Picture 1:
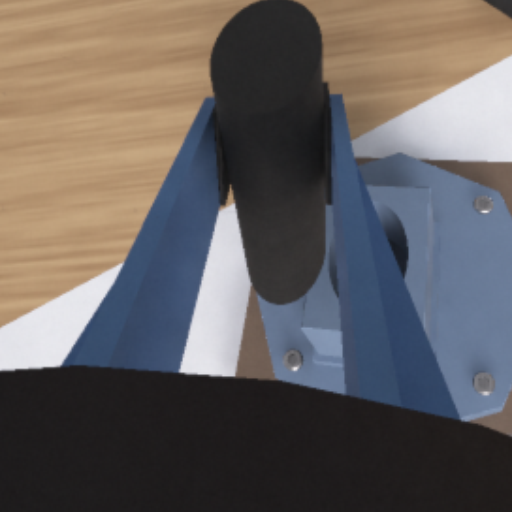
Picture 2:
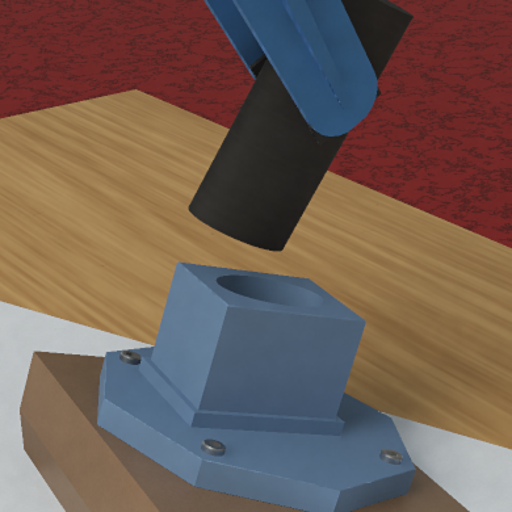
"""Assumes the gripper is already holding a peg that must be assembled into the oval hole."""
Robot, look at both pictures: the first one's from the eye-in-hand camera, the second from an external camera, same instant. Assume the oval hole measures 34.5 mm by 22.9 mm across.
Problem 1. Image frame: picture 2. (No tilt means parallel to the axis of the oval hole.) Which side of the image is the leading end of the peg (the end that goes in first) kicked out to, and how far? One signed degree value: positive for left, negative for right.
12°
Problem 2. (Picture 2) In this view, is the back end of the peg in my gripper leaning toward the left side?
No
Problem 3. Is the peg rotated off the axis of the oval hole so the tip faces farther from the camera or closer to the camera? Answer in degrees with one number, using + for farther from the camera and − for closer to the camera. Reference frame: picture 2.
1
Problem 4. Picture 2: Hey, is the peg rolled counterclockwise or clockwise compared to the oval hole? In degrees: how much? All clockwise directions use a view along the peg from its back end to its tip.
1° counterclockwise
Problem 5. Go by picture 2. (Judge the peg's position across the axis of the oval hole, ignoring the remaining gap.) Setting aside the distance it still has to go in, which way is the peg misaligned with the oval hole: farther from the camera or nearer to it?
Farther
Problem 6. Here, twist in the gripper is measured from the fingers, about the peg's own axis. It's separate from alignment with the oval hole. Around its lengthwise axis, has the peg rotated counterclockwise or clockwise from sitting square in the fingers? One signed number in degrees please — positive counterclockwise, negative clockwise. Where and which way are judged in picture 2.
-9
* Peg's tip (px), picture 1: (286, 249)
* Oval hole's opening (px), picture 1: (367, 255)
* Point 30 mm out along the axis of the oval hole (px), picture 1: (354, 212)
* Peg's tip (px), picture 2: (236, 228)
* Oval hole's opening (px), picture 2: (271, 290)
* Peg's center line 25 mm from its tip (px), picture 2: (276, 154)
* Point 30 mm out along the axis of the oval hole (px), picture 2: (300, 190)
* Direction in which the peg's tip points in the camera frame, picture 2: [-0.46, 0.83, 0.30]
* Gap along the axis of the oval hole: 1.09 cm
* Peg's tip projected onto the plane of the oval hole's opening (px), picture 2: (226, 263)
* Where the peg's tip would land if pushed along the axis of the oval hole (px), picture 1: (294, 263)
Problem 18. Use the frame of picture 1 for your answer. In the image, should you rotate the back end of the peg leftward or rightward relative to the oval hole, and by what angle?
Leftward, 11°
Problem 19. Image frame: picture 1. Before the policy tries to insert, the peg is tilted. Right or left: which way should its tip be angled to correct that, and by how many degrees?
Right, 11 degrees
